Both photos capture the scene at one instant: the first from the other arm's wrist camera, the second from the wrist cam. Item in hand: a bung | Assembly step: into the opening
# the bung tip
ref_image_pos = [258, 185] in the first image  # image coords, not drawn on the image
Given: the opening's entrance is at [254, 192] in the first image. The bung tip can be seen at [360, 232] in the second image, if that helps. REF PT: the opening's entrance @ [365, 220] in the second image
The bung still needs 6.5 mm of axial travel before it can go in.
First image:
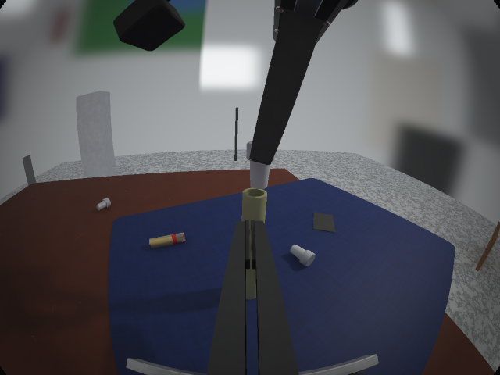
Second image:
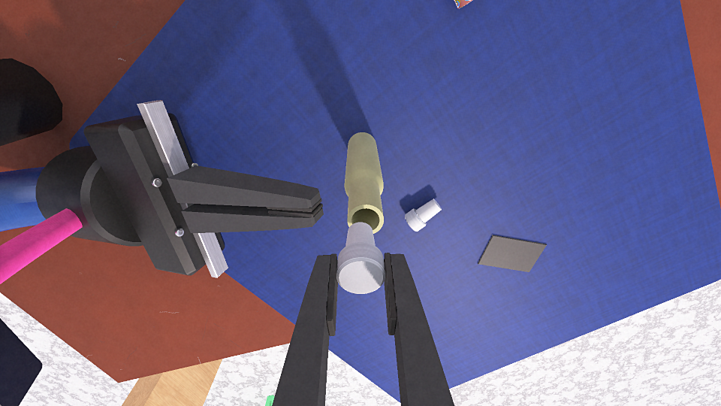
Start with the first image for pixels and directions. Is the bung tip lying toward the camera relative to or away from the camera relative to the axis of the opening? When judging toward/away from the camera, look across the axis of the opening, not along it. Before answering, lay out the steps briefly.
The first image: tip at [258, 185], opening at [254, 192]
The second image: tip at [360, 232], opening at [365, 220]
Let g be the gap along the axis, d the offset away from the first image's camera, and s the offset to the right in the first image
s ≈ 2.5 mm
In the first image it looks 4.9 mm out along the axis: 0.92 g + 0.4 d = 4.9
In the second image it looks -2.8 mm across the axis (right is positive): 1.0 d = -2.8
Solving: g = 6.5 mm, d = -2.8 mm
=> toward
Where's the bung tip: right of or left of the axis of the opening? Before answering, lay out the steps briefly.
Tip at [258, 185], opening at [254, 192]
Gap along the axis ≈ 6.5 mm
Pushed straight in, it lands at [258, 194]
Its miss has a component of 3.4 px right
Scale that way ≈ 1.38 px/mm
Offset = 3.4 / 1.38 = 2.5 mm
=> right
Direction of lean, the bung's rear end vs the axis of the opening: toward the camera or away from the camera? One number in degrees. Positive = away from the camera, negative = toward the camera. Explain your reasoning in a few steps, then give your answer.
If it were straight, the bung would be seen about 68° from end-on
It's seen about 68° from end-on
Its rear end leans 68 - 68 = 0°
=> 0
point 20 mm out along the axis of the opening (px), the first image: [256, 166]
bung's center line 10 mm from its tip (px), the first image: [259, 172]
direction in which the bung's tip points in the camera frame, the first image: [-0.04, 0.93, 0.38]
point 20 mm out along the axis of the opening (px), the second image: [366, 245]
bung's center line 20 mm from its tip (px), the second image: [360, 260]
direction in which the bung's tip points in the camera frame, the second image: [-0.01, -0.49, 0.87]
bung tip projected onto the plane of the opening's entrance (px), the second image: [360, 225]
